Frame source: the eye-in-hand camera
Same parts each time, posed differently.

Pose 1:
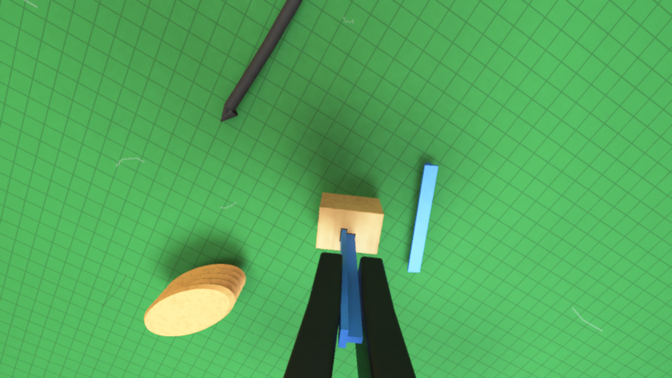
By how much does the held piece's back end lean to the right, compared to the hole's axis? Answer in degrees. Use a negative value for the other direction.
0.0
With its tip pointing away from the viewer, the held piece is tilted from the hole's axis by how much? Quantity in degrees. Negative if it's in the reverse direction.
0.0
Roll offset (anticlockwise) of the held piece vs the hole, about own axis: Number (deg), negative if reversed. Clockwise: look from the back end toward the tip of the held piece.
0.0
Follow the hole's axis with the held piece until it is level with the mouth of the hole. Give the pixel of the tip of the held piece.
[347, 235]
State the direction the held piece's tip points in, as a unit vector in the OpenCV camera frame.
[0.01, -0.33, 0.94]
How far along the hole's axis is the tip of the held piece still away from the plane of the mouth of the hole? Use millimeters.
0 mm

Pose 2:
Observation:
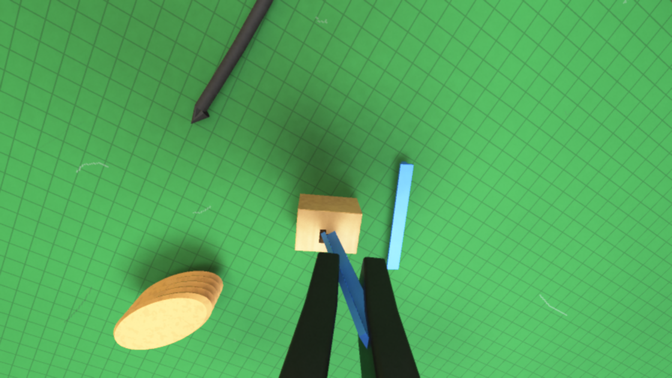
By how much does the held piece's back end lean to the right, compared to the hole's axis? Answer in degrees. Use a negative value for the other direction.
9.3
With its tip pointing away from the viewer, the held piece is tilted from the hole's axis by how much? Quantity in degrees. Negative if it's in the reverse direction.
-1.1
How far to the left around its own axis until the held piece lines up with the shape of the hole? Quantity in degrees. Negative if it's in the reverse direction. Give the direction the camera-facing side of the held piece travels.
-31.6
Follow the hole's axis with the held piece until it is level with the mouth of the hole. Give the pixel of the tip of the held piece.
[329, 234]
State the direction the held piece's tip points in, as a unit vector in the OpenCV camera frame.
[-0.24, -0.33, 0.91]
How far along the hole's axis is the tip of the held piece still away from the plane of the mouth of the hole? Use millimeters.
1 mm

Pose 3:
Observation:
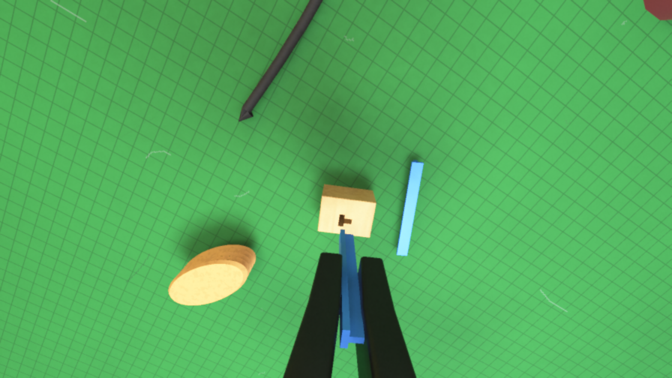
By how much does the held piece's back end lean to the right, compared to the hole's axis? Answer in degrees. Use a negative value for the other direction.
1.1
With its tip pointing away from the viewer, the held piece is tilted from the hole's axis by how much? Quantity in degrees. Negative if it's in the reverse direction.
-0.1
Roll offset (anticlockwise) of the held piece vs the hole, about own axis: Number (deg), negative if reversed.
1.1
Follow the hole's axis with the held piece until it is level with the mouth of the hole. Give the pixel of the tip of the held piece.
[345, 214]
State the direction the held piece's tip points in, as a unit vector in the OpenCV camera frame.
[-0.01, -0.33, 0.94]
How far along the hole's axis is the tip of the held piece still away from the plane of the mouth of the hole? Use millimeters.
27 mm

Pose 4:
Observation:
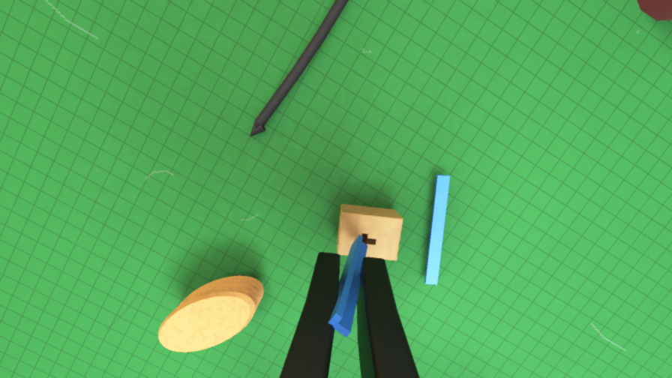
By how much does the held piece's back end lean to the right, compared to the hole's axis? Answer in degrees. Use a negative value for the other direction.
-10.9
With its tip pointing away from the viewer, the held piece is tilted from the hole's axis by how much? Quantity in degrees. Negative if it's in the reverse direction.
-0.5
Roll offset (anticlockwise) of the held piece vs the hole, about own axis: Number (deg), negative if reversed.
-27.7
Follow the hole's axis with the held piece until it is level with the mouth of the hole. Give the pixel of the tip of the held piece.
[360, 240]
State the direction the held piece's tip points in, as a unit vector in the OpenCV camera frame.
[0.17, -0.21, 0.96]
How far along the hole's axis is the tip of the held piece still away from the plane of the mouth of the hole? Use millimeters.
4 mm

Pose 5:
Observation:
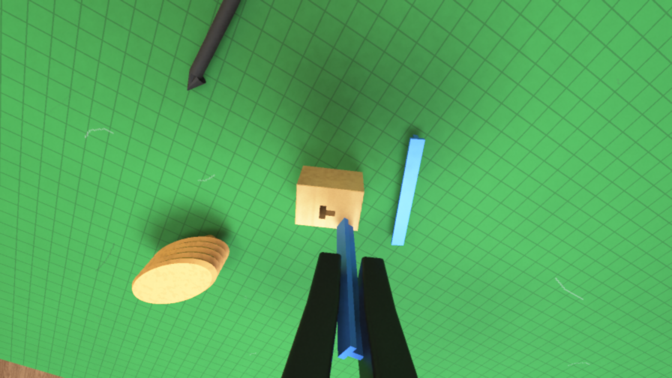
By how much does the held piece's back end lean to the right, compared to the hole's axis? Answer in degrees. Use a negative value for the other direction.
2.7
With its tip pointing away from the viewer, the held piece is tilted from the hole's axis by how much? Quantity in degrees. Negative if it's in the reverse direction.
-1.8
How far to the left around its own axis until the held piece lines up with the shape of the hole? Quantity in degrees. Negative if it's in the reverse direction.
27.5
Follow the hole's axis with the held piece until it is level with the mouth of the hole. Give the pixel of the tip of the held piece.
[346, 223]
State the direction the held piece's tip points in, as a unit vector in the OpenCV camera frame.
[-0.01, -0.51, 0.86]
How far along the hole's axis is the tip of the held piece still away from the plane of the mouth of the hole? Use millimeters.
2 mm

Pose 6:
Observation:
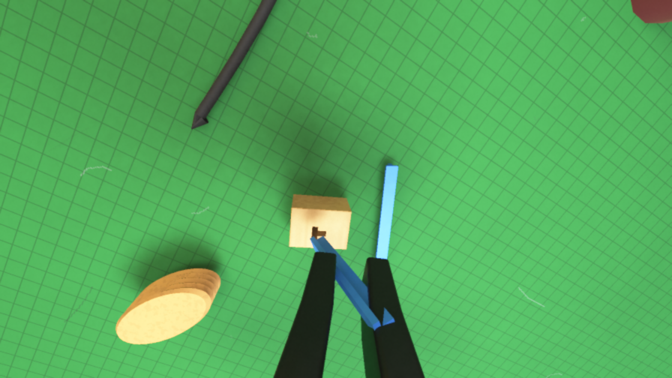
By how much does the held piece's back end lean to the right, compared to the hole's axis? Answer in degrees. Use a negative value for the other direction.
16.6
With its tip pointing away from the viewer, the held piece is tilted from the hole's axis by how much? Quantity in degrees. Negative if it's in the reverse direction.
1.7
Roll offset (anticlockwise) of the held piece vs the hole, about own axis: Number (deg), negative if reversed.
25.1
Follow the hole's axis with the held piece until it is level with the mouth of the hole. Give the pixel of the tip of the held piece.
[317, 229]
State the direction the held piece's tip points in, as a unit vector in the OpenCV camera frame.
[-0.38, -0.25, 0.89]
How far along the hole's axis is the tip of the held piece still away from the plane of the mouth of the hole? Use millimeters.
13 mm

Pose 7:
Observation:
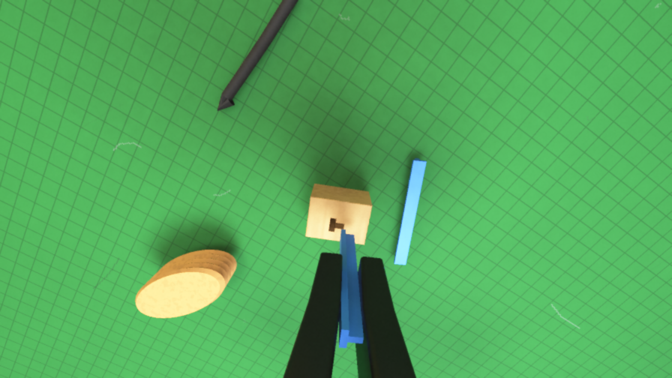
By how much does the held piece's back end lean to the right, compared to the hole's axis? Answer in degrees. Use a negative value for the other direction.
0.4
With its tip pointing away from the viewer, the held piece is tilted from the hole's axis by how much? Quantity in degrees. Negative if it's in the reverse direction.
0.0
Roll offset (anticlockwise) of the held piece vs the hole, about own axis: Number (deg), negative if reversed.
2.2
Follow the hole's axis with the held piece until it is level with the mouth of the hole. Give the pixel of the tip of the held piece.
[347, 230]
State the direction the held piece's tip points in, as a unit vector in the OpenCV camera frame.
[0.00, -0.33, 0.94]
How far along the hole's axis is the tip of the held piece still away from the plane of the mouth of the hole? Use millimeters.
7 mm

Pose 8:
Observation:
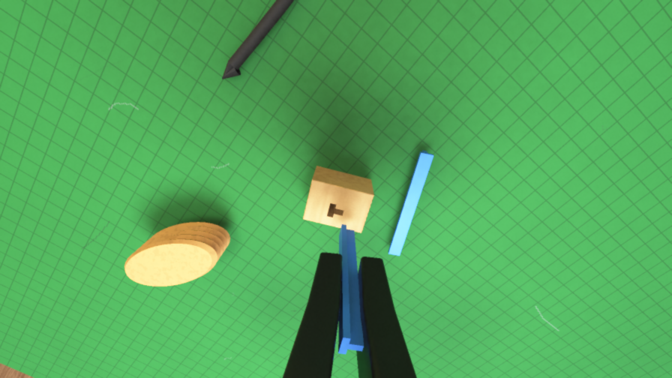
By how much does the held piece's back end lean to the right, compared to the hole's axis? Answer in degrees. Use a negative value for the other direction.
1.7
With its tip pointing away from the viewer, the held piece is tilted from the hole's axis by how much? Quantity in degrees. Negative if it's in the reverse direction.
-1.1
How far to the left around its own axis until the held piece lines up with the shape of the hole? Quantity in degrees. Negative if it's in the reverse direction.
-2.8
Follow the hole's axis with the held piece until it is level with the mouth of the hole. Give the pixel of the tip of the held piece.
[347, 224]
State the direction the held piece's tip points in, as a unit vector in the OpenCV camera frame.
[0.00, -0.41, 0.91]
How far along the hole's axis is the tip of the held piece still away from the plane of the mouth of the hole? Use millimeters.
7 mm
